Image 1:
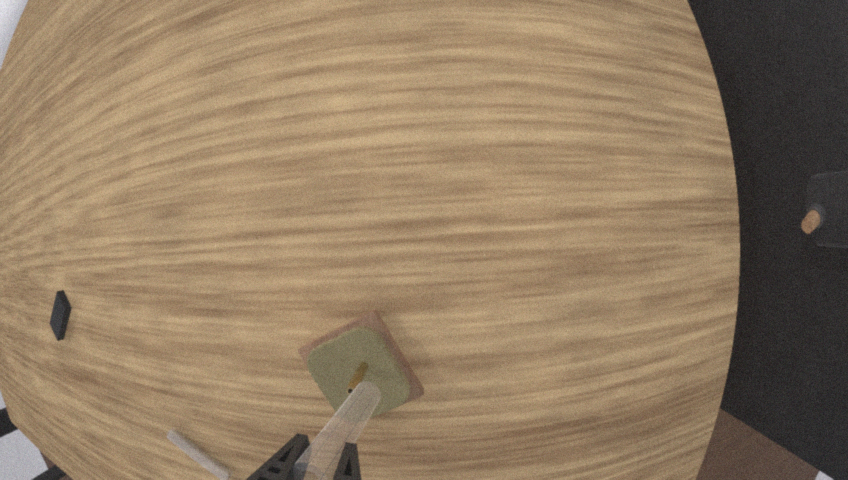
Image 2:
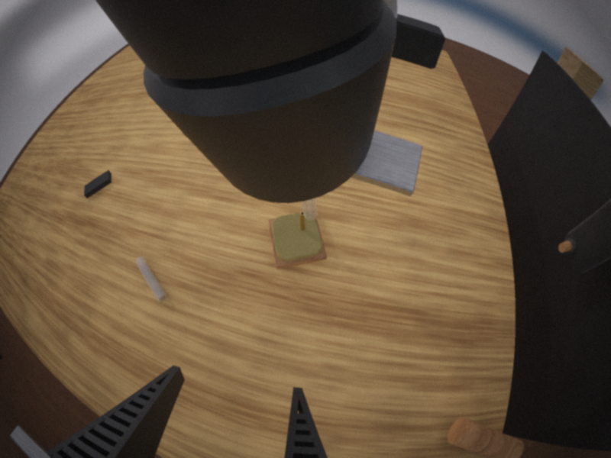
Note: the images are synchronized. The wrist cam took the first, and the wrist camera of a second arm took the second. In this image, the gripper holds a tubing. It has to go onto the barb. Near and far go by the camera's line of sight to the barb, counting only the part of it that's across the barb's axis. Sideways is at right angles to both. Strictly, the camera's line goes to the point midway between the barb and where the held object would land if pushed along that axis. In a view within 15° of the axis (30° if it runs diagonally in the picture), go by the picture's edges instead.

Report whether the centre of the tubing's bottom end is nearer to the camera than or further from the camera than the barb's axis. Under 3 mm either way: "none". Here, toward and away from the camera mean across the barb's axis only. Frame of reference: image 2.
none

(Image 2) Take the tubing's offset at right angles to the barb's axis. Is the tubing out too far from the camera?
No

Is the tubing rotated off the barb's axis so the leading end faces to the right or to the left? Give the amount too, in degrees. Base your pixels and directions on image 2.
6° right

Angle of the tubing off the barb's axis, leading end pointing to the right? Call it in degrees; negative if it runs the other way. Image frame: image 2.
6

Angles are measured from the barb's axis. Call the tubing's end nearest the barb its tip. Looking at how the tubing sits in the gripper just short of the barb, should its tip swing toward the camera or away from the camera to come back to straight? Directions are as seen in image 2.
Its tip should swing 2° away from the camera.

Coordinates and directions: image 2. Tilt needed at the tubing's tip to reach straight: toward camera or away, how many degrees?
Away, 2°
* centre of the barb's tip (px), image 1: [350, 391]
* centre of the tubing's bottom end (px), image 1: [368, 392]
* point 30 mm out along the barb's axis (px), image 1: [328, 432]
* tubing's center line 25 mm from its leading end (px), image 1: [345, 426]
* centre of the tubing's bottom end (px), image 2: [310, 215]
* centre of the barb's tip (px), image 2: [302, 213]
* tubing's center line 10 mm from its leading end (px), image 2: [309, 208]
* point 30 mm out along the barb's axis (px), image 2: [301, 191]
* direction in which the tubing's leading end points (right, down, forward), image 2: [0.09, 0.50, 0.86]
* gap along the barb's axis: 0.7 mm
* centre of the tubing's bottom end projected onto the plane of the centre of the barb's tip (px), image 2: [310, 215]
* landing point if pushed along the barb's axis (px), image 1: [368, 392]
